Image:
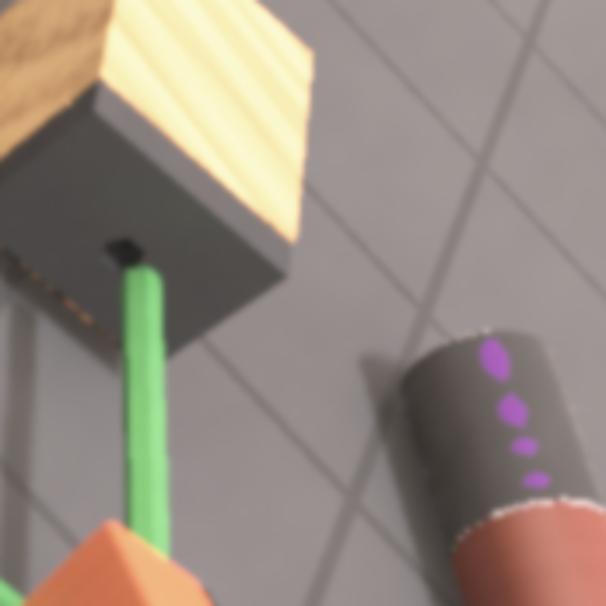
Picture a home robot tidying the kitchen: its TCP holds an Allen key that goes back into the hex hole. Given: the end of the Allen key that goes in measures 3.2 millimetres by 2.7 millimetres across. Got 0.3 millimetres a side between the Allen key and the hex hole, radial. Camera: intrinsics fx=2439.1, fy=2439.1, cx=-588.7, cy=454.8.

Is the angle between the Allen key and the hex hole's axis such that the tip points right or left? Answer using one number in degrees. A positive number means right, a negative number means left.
-7

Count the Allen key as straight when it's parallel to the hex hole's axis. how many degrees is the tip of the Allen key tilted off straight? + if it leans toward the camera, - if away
+4°

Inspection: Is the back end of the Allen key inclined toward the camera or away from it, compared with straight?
The back end is inclined 4° away from the camera.

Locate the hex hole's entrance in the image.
[122, 255]

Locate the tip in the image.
[140, 279]

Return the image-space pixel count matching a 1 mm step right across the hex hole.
12.3

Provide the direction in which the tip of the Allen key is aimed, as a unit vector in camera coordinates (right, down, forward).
[0.19, -0.71, 0.68]

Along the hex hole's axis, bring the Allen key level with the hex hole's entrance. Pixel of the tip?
[144, 255]
